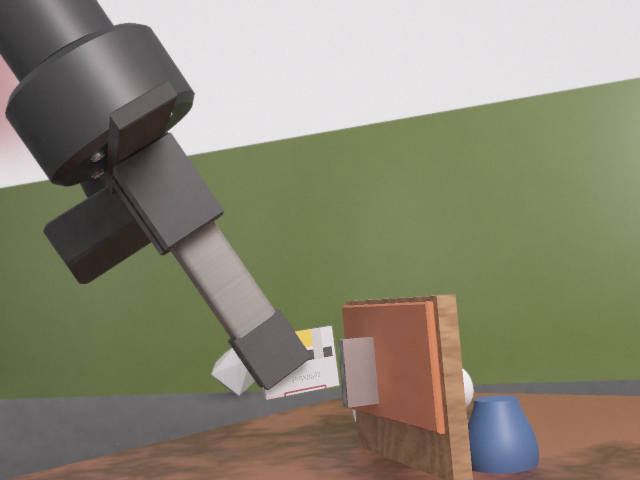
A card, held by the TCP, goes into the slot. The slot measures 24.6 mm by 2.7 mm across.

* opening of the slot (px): (343, 373)
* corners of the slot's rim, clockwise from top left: (339, 343), (341, 343), (346, 403), (344, 403)
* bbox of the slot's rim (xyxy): [339, 343, 346, 403]
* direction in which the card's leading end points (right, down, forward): [0.89, -0.09, 0.44]
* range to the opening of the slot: 31.9 cm
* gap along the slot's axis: 5 mm
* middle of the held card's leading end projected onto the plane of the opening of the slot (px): (346, 354)
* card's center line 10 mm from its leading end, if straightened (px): (311, 357)
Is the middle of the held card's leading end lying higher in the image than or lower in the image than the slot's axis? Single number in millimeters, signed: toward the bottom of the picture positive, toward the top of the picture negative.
-8
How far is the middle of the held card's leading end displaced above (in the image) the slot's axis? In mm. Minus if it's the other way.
8
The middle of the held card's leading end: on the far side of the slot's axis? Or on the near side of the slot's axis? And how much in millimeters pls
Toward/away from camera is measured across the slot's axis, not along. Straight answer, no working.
6 mm to the near side
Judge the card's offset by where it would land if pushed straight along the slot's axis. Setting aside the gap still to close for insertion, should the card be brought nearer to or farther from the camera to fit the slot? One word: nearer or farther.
farther
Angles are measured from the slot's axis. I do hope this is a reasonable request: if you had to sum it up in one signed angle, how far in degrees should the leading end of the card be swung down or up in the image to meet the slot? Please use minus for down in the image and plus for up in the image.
-3°
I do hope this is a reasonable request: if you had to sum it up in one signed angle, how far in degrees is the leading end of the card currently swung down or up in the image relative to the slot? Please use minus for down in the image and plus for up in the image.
+3°
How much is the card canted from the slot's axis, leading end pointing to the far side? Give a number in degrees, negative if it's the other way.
5
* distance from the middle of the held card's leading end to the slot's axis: 10 mm
